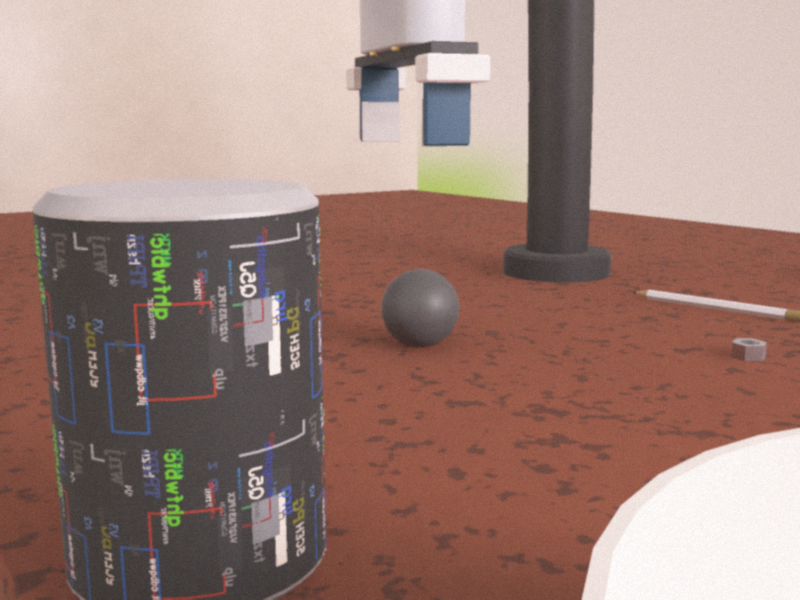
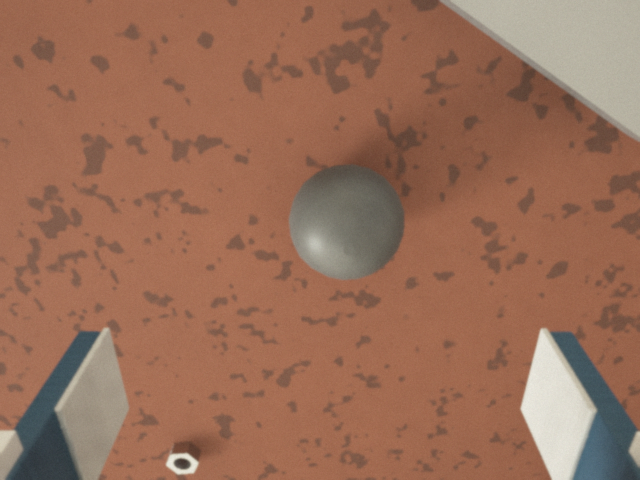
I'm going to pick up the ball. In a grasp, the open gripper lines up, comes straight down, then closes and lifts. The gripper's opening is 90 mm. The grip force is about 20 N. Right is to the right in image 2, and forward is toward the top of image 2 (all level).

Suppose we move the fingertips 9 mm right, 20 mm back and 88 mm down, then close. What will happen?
It's held firmly, and lifts cleanly.
